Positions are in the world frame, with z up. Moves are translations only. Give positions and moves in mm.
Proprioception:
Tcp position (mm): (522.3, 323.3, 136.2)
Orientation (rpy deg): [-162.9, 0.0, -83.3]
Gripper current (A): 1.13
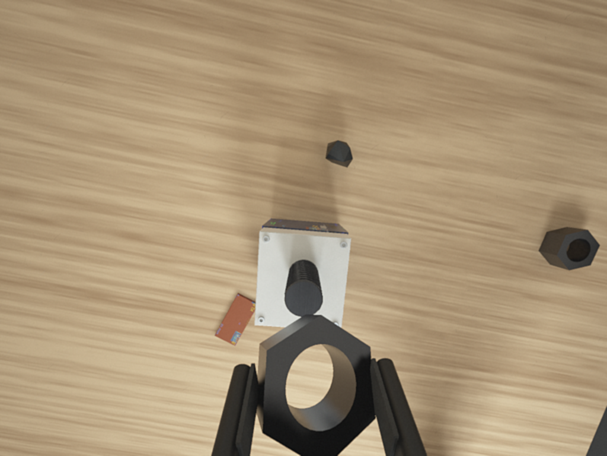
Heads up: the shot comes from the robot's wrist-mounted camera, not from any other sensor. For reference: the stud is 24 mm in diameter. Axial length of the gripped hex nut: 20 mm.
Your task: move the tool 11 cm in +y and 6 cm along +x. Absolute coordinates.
(582.3, 433.3, 136.2)
